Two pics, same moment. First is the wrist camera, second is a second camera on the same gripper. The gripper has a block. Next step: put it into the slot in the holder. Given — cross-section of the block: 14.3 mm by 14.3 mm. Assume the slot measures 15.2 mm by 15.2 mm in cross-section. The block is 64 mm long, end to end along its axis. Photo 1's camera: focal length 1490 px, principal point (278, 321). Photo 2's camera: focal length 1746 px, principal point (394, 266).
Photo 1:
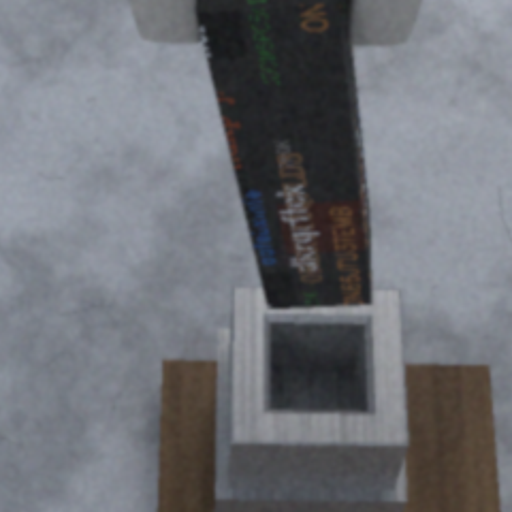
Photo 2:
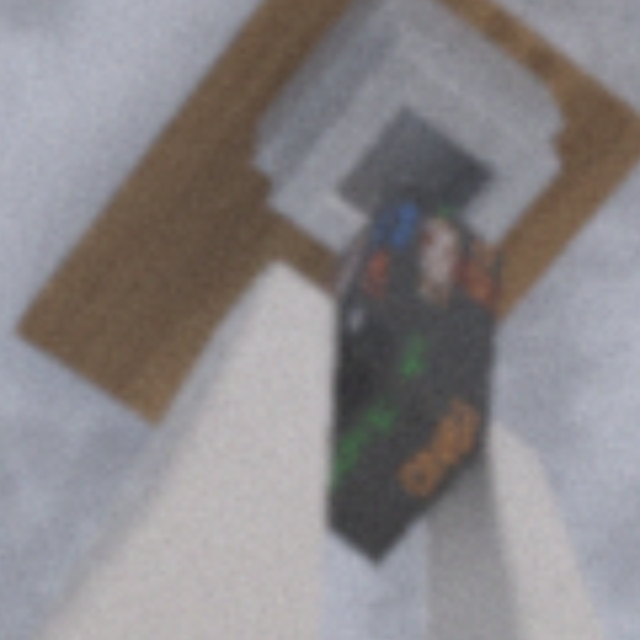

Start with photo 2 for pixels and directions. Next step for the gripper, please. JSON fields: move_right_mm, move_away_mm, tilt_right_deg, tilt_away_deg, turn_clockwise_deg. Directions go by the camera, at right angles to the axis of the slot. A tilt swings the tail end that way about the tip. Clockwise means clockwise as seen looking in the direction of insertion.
{"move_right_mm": 1.1, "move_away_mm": 1.6, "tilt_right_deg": 6, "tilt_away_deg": 7, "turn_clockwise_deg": -1}
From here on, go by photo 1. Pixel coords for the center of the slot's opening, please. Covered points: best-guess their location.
(318, 363)
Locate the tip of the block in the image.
(320, 265)
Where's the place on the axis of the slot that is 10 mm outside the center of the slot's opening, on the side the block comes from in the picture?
(323, 334)
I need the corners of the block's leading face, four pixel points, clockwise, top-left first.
(276, 229), (364, 225), (365, 302), (275, 306)
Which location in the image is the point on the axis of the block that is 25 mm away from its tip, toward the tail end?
(303, 163)
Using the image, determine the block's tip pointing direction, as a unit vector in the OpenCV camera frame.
[0.11, 0.47, 0.87]
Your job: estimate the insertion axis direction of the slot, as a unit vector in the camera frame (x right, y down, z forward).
[-0.05, 0.46, 0.89]
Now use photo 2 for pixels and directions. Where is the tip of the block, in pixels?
(416, 258)
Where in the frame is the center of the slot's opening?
(415, 186)
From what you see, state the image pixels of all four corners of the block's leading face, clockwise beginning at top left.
(408, 183), (491, 251), (423, 331), (340, 264)
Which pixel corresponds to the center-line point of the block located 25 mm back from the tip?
(399, 319)
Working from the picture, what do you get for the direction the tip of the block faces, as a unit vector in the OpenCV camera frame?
[0.08, -0.25, 0.96]
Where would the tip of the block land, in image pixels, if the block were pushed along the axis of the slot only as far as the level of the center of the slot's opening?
(405, 176)
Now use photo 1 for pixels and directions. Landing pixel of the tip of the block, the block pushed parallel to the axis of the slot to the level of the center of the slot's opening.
(306, 361)
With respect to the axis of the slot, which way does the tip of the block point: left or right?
Right
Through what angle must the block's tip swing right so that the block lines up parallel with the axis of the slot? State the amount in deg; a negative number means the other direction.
-9
